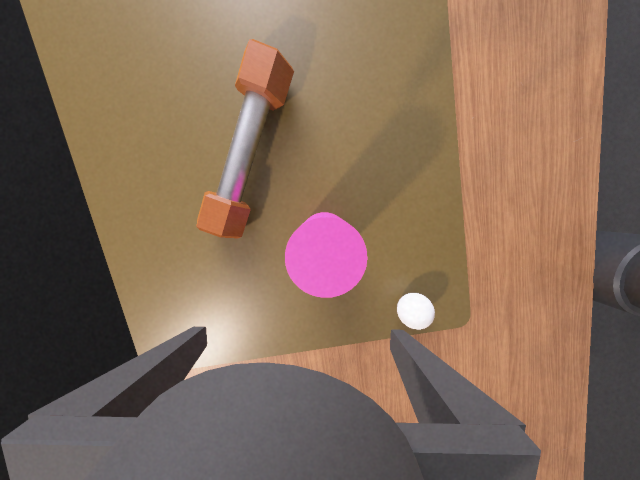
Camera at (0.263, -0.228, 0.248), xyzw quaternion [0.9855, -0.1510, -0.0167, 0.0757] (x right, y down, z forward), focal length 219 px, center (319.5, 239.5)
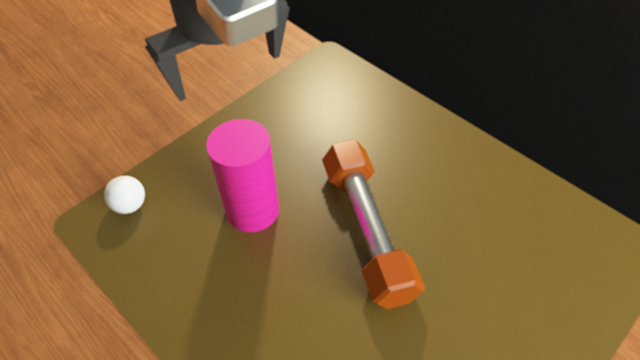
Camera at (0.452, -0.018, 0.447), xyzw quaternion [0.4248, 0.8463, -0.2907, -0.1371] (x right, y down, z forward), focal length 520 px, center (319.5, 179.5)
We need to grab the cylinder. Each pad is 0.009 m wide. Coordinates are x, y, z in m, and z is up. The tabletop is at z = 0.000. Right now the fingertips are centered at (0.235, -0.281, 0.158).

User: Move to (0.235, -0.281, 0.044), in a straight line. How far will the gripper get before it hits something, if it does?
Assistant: About 0.101 m

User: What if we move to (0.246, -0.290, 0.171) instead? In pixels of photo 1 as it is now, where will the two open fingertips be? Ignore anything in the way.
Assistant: (222, 369) and (433, 373)

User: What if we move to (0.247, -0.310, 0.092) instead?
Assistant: (280, 314) and (388, 316)

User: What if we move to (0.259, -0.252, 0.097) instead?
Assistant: (268, 239) and (386, 241)

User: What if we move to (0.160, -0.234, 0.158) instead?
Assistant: (10, 288) and (197, 291)

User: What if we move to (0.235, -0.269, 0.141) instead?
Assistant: (214, 296) and (374, 298)

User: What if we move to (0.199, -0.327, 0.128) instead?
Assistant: (206, 388) and (339, 390)

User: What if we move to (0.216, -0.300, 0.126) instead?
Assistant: (217, 341) and (352, 343)
